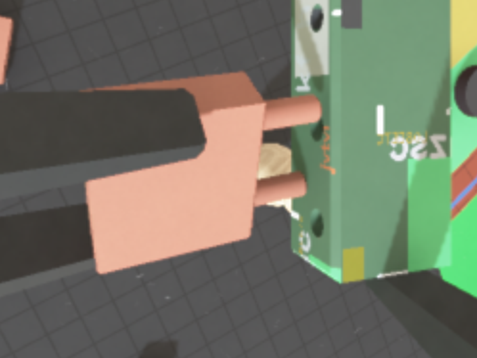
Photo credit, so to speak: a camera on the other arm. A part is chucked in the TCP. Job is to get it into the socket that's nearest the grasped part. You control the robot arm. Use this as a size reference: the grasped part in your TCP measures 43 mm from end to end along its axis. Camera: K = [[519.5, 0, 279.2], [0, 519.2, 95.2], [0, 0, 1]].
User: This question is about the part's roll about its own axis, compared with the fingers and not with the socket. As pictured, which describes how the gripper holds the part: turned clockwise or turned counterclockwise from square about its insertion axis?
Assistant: It's held turned counterclockwise from square.
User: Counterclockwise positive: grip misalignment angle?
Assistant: +22.6°
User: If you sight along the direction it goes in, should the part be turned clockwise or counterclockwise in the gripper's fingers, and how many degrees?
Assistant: Clockwise, 22.6 degrees
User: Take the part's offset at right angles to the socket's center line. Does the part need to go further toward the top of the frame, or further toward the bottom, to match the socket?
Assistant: Further toward the bottom
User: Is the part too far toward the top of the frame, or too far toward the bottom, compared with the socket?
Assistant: Too far toward the top
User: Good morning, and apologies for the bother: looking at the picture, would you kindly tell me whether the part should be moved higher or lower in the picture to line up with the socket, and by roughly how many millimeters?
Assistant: Lower, by 5.7 mm
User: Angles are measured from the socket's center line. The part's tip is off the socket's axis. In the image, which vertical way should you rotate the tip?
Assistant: Down
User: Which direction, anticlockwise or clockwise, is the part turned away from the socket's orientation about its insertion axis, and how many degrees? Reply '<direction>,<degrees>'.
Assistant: clockwise,32.6
